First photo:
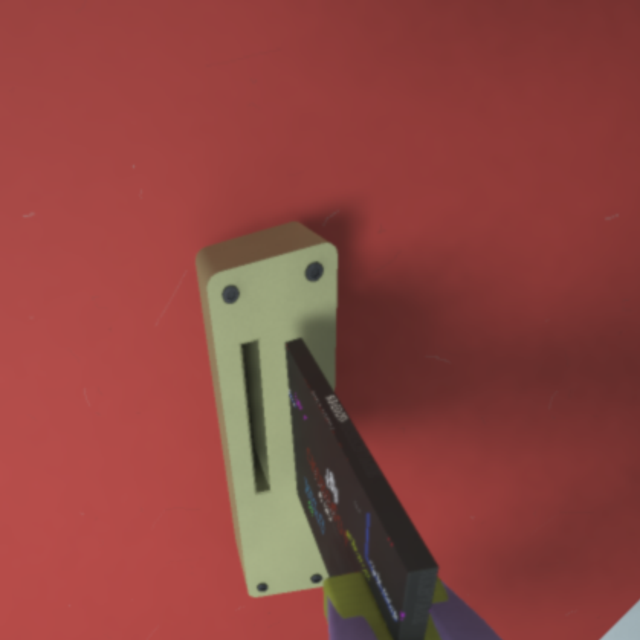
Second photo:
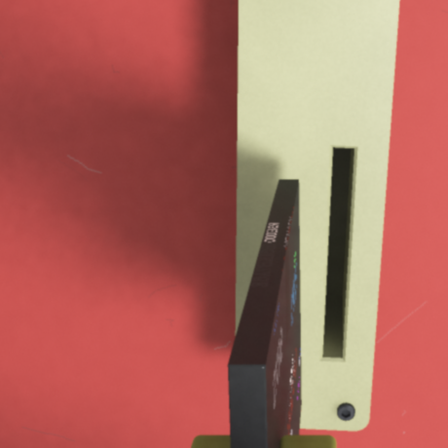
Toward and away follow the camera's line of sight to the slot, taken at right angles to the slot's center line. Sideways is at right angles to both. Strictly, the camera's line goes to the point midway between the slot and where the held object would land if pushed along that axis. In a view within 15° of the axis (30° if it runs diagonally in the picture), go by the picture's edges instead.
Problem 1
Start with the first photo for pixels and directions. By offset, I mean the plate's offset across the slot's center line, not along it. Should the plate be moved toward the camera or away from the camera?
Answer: away from the camera
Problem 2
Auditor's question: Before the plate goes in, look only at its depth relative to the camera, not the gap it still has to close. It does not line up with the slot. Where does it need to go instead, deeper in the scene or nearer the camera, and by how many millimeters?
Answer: Deeper in the scene, 1 mm
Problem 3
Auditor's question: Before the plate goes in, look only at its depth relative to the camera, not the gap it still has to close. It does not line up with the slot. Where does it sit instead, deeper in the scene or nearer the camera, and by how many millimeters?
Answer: Nearer the camera, 1 mm
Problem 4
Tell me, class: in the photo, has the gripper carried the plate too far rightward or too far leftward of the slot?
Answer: It has carried it too far rightward.
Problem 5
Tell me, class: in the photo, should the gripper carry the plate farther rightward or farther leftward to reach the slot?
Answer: It should carry it farther leftward.
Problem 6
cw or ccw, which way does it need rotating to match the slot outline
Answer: cw
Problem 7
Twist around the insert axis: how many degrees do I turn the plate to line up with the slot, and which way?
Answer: 3°, clockwise
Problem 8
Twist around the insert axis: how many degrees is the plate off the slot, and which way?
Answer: 3°, counterclockwise
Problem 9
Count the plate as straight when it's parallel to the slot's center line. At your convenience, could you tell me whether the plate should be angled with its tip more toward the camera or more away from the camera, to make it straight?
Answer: Away
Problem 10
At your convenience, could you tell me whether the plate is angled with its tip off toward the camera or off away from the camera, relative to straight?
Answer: Toward
